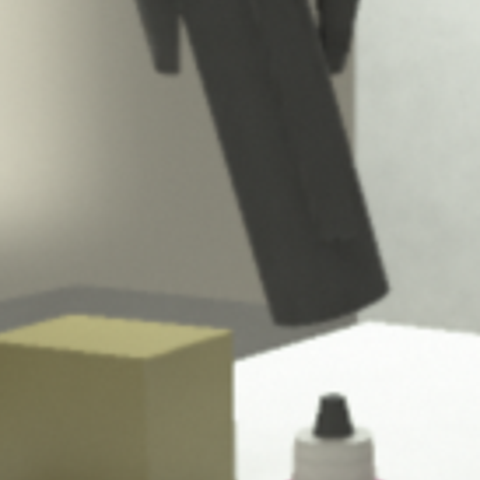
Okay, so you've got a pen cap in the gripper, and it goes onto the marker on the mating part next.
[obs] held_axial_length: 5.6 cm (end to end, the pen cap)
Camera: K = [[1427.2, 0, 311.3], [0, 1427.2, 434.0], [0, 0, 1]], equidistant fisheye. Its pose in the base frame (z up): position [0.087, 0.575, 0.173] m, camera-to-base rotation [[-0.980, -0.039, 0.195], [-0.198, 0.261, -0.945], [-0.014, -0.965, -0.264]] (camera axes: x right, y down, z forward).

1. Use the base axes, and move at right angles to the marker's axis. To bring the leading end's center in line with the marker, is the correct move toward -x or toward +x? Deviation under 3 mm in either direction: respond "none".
none

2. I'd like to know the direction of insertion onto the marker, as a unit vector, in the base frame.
[0.00, 0.00, -1.00]

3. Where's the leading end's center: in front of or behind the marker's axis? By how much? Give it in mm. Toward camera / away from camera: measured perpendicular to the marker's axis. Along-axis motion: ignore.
Hard to tell from this view: probably between 2 mm in front and 8 mm behind. A closer look or another angle would help.

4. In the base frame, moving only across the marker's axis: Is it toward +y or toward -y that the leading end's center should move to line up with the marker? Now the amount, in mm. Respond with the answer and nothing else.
3 mm +y

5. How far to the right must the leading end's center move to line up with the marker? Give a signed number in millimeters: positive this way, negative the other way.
0

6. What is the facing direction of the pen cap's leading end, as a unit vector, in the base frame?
[-0.25, -0.09, -0.96]

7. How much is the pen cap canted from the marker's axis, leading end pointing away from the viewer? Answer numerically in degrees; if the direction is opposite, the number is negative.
2
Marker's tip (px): (333, 396)
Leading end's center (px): (331, 306)
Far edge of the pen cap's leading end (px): (331, 294)
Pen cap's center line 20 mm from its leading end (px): (295, 181)
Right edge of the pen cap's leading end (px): (390, 290)
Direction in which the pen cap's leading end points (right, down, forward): [0.27, 0.92, 0.29]
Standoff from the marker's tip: 13 mm
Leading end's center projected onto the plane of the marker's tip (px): (332, 391)
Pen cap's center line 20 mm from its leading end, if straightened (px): (330, 176)
